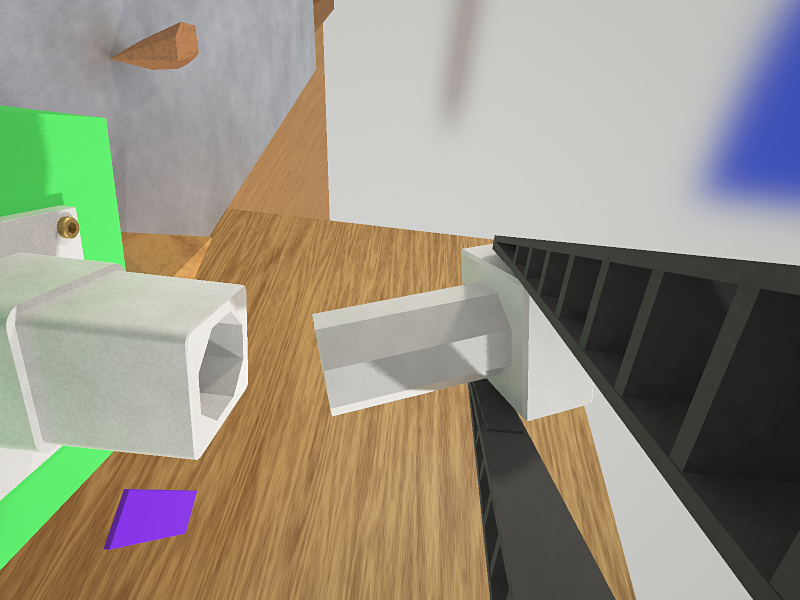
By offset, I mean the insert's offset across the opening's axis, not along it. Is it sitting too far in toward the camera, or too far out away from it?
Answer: Too far out away from it
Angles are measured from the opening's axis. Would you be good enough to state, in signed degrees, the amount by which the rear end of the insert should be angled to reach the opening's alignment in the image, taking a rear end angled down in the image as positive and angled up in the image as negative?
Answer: +19°
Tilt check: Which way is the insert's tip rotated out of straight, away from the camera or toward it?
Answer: The tip is rotated 9° toward the camera.
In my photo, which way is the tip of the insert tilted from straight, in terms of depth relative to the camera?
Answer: Toward the camera
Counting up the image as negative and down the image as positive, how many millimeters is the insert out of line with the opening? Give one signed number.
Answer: -3 mm
